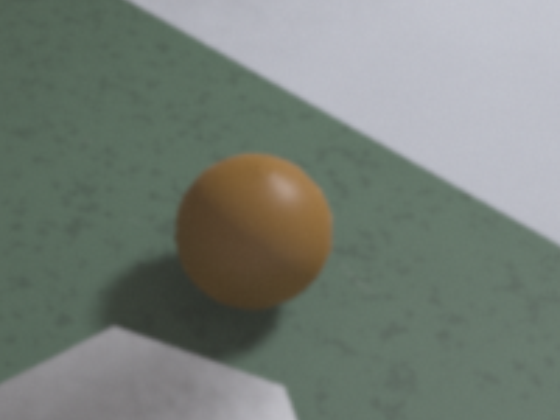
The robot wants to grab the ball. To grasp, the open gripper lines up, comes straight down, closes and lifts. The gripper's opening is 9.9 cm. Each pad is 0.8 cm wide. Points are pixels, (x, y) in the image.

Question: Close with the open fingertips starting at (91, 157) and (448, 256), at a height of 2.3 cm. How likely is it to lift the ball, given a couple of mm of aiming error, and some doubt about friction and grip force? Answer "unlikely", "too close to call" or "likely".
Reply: too close to call
